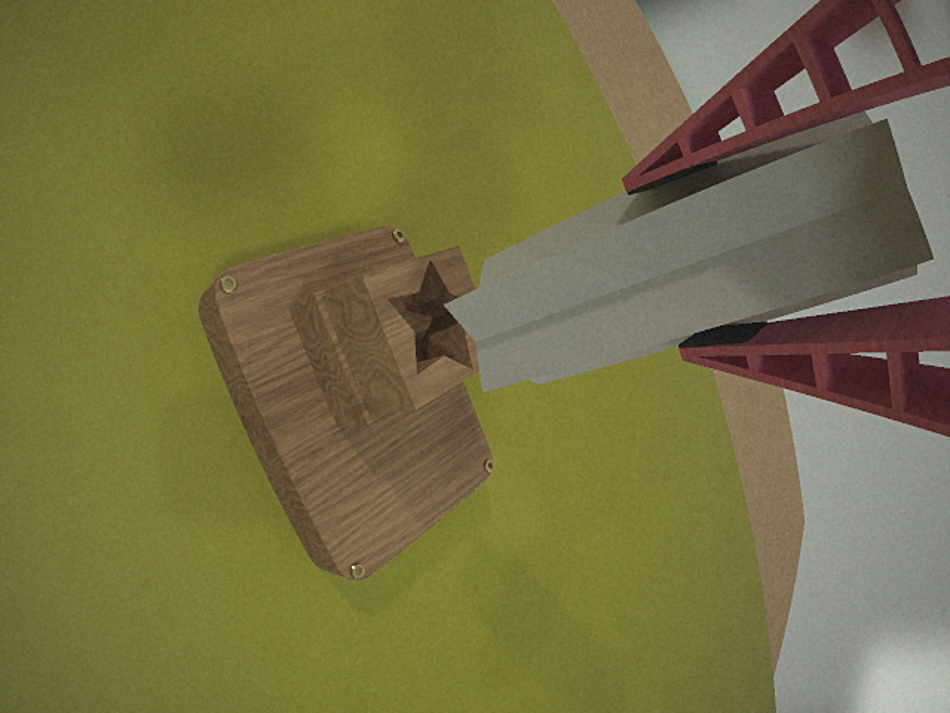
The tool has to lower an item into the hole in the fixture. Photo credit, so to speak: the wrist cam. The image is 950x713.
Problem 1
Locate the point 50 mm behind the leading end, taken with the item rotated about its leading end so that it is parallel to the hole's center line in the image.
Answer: (684, 279)

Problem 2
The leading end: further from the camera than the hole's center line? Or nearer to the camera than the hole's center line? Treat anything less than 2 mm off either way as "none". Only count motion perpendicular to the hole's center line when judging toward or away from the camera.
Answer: Nearer

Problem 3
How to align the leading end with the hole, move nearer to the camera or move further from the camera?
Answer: Further

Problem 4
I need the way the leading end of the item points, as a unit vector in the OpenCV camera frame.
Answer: [-0.70, 0.24, 0.67]

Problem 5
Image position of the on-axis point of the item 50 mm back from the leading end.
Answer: (680, 262)

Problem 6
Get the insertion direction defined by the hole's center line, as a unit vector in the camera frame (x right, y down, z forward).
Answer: [-0.71, 0.17, 0.68]

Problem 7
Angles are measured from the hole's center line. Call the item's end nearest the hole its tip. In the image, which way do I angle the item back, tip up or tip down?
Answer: Tip up

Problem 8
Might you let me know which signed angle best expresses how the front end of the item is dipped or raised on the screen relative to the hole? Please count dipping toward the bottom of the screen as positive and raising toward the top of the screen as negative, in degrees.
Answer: +4°

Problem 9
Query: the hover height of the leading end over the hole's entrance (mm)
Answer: 26.3 mm

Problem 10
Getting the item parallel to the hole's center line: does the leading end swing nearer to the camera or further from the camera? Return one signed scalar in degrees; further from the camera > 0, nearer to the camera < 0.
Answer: +1

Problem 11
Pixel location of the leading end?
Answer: (499, 329)

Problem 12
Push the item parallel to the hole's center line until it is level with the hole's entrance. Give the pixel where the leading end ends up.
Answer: (432, 347)

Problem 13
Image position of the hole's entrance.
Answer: (439, 320)
